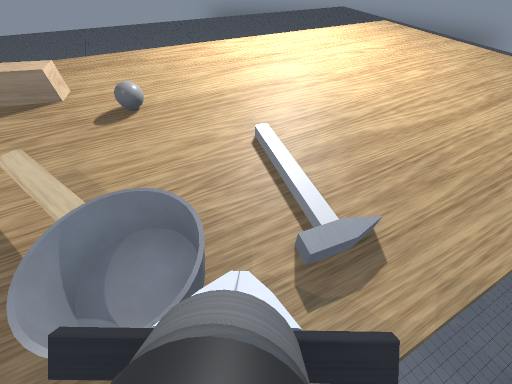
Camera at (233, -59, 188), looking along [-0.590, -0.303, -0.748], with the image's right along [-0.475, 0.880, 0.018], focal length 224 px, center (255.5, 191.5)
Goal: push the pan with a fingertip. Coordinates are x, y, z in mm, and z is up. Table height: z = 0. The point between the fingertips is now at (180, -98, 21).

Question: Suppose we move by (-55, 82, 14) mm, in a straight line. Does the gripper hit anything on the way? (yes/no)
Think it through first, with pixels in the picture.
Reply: Path of the gripper's tip: (239, 273) to (373, 254)
Height above the table: 21 mm to 36 mm
Nothing is in the way.
Answer: no

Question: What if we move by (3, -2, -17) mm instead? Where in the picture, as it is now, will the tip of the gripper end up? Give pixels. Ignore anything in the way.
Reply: (235, 284)

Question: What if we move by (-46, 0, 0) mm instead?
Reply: (266, 228)
